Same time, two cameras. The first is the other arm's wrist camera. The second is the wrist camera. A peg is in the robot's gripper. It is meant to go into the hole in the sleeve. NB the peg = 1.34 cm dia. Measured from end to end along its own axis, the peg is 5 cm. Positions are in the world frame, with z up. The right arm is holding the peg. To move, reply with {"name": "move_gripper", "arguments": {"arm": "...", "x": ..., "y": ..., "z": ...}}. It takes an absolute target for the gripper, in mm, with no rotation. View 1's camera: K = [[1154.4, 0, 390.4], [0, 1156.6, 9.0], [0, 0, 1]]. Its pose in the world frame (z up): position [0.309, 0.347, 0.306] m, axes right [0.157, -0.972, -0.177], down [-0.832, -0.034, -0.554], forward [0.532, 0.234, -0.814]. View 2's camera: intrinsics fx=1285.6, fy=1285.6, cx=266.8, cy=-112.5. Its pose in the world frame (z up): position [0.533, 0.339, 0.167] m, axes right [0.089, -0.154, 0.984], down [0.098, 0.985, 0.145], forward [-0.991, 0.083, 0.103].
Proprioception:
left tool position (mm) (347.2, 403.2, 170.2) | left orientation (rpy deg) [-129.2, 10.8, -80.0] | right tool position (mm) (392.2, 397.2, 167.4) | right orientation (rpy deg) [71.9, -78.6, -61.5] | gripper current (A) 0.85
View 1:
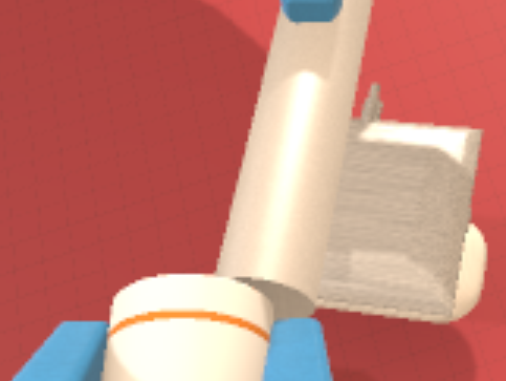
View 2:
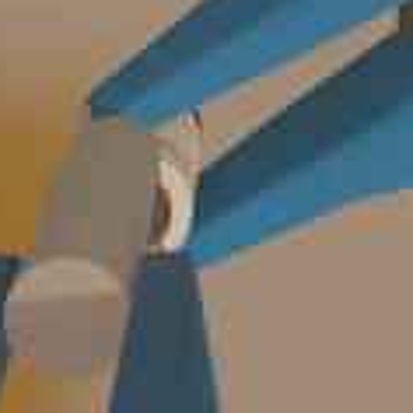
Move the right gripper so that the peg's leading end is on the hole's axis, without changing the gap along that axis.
{"name": "move_gripper", "arguments": {"arm": "right", "x": 390.8, "y": 405.4, "z": 169.7}}
